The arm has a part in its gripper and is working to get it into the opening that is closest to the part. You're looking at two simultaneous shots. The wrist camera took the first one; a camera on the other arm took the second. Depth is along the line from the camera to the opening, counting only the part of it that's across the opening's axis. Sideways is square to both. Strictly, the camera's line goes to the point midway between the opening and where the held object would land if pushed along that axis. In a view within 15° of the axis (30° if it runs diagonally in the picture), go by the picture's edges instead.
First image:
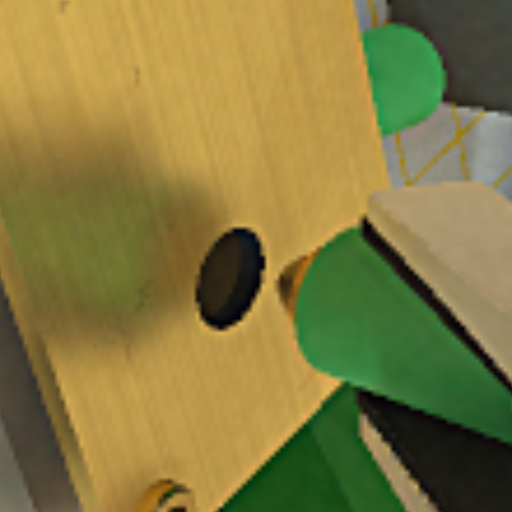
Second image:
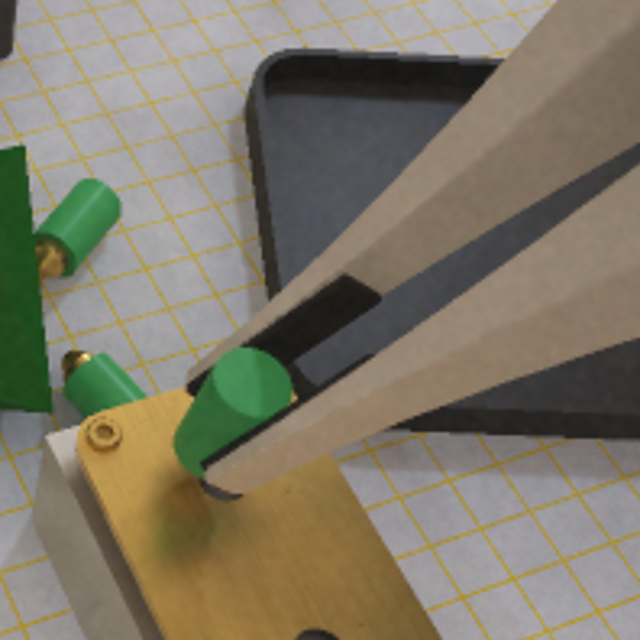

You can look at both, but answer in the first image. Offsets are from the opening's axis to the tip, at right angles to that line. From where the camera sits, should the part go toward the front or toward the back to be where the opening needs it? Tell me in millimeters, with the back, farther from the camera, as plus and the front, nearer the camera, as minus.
-5.2 mm
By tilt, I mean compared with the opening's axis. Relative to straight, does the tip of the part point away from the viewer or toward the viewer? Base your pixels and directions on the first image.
away
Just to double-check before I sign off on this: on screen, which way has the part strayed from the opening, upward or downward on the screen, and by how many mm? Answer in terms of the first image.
Upward, 1.3 mm
